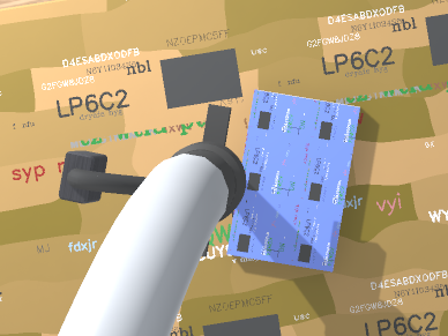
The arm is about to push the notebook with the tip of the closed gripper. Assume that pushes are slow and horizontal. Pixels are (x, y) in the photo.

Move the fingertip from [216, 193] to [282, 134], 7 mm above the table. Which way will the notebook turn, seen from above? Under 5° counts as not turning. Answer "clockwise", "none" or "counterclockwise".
clockwise
